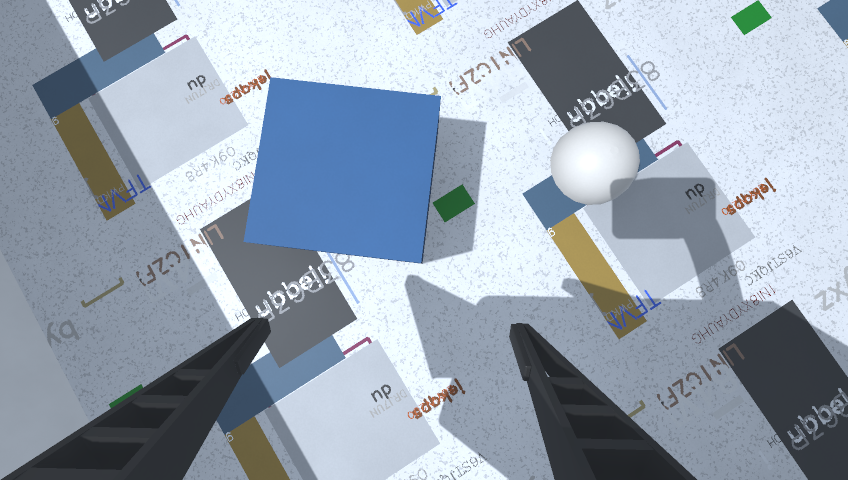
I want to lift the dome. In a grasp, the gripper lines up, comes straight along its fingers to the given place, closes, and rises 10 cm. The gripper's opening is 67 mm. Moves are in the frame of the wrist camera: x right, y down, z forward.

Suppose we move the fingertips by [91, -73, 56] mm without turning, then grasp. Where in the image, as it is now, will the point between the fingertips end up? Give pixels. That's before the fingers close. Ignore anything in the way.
[603, 133]

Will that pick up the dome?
No.
